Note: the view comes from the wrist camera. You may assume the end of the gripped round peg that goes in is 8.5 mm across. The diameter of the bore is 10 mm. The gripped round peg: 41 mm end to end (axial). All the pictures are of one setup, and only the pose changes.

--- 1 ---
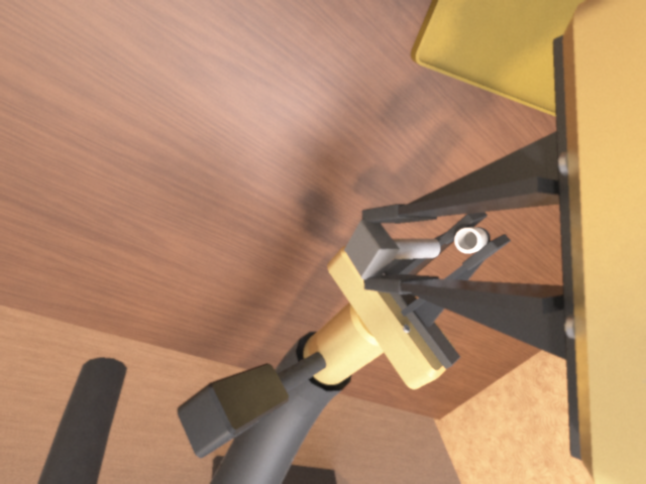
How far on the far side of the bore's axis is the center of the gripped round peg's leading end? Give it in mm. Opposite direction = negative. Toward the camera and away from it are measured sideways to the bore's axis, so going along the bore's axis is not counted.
+7

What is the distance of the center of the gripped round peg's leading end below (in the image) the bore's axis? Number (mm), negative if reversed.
+1

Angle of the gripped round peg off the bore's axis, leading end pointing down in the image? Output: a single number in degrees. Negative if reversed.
+6
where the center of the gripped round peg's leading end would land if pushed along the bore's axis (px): (453, 244)
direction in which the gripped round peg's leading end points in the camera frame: [0.84, -0.01, 0.54]

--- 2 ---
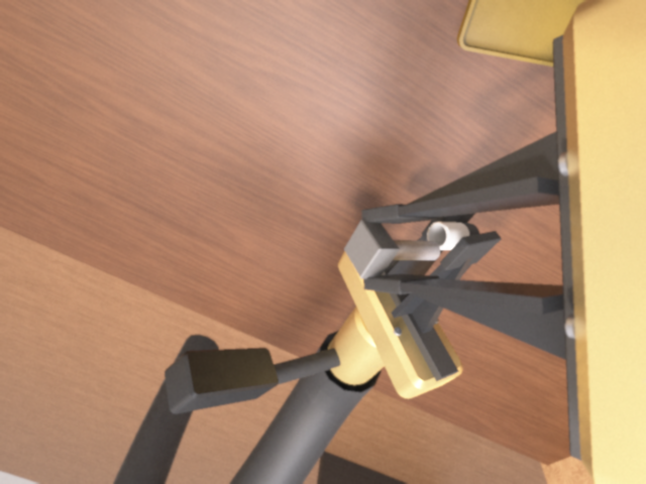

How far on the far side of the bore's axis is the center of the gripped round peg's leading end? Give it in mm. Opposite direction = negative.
0

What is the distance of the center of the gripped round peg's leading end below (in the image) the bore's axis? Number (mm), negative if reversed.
+7

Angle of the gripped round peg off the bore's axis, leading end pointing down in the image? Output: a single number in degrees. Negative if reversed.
+2
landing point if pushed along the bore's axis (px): (438, 250)
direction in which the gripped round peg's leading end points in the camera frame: [0.84, 0.03, 0.53]

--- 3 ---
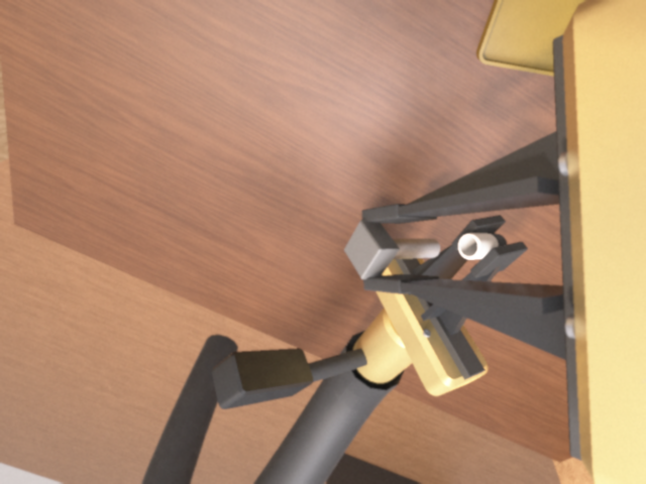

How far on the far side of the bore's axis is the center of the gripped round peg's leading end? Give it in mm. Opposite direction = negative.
-2

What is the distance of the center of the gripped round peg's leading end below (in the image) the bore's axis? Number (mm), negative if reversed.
0

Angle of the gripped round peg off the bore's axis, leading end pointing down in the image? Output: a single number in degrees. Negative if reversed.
0
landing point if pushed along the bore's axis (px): (472, 246)
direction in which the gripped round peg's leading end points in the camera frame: [0.84, -0.01, 0.54]

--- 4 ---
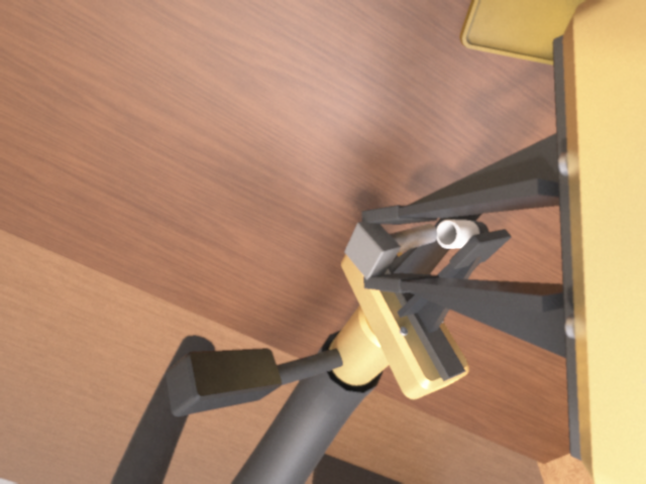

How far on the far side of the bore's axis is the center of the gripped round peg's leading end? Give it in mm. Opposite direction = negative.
+5

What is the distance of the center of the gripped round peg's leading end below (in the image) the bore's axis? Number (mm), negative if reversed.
0

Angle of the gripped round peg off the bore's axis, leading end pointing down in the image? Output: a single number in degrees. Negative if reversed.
-11
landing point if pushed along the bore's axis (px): (438, 232)
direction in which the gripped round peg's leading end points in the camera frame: [0.81, -0.19, 0.56]

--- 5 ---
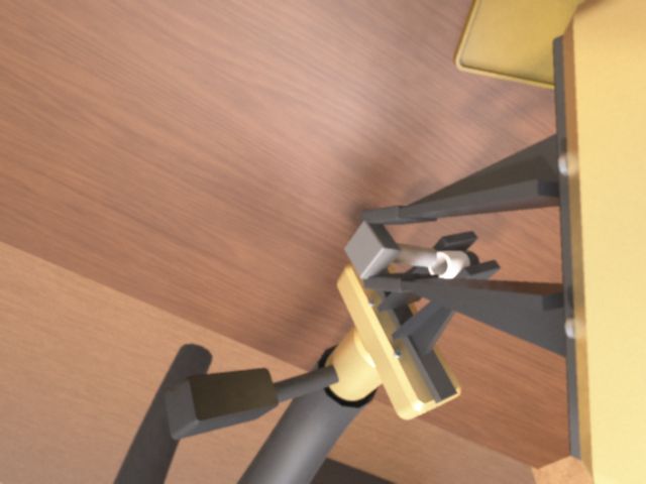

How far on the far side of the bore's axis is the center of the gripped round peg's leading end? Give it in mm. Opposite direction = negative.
-1

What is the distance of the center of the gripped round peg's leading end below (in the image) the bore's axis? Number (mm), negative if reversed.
-4

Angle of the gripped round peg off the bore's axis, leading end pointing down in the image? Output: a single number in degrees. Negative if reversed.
+6
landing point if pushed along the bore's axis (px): (439, 257)
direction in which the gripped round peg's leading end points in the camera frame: [0.81, 0.11, 0.58]
